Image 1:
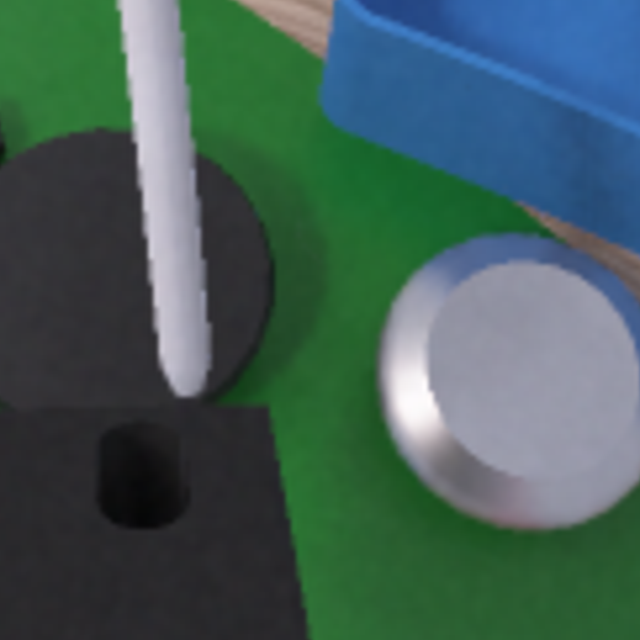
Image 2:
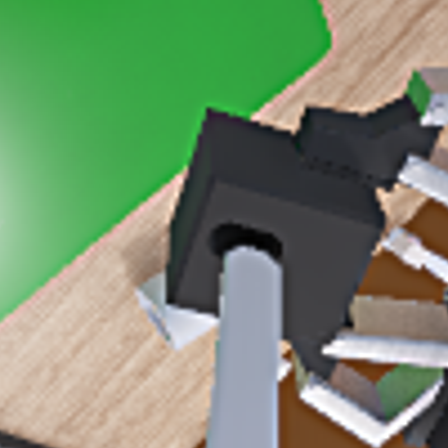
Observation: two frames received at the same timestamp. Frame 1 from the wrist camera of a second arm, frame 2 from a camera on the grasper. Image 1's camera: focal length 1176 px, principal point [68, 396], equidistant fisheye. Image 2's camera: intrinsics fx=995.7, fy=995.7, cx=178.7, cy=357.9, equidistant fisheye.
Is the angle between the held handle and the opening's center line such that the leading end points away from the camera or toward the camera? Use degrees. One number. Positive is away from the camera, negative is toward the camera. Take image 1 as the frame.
-3
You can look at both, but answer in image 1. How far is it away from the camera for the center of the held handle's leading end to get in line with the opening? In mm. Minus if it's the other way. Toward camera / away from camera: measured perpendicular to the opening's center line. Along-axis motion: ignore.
-1
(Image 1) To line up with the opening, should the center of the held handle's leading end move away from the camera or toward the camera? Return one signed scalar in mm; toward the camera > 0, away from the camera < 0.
1
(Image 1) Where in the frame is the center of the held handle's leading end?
[186, 375]
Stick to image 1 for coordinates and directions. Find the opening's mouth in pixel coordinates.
[141, 472]
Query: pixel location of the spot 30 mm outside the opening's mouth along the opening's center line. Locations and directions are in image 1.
[140, 204]
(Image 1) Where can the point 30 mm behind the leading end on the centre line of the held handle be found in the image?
[155, 69]
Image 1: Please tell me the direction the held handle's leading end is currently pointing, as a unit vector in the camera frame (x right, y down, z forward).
[0.13, 0.82, 0.56]
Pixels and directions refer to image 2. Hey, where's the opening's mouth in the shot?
[245, 245]
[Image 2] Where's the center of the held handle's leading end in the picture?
[252, 255]
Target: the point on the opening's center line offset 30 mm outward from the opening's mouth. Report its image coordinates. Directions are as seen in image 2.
[253, 320]
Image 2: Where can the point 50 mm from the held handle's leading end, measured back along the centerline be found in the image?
[243, 421]
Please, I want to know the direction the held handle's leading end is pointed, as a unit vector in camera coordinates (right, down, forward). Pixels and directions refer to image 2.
[0.09, -0.62, 0.78]
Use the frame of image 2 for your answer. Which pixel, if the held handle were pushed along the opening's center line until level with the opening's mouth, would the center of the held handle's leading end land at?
[249, 228]
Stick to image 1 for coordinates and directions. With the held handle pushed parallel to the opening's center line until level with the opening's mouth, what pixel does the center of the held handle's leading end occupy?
[183, 469]
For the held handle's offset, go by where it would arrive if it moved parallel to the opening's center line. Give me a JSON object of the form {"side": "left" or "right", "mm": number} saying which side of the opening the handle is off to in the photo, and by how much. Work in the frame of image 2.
{"side": "right", "mm": 1}
